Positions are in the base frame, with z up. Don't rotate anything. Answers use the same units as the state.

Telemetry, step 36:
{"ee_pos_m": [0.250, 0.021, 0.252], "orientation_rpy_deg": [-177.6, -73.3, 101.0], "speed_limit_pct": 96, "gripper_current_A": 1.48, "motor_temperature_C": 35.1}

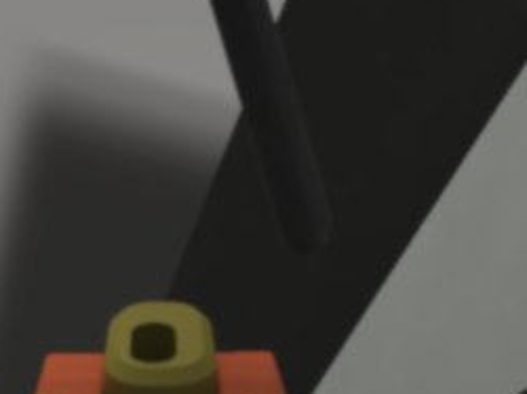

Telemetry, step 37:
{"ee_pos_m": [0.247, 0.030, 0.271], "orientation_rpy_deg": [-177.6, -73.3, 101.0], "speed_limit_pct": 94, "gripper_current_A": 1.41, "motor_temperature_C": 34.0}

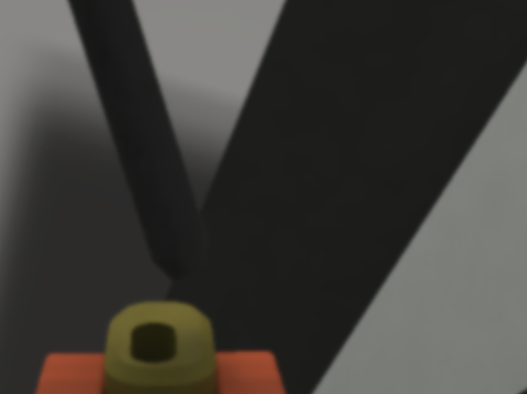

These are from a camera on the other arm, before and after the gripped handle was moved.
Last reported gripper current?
1.41 A
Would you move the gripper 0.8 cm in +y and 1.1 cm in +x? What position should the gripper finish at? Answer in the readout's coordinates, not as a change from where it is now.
[0.258, 0.038, 0.271]
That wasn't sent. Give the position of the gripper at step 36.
[0.250, 0.021, 0.252]
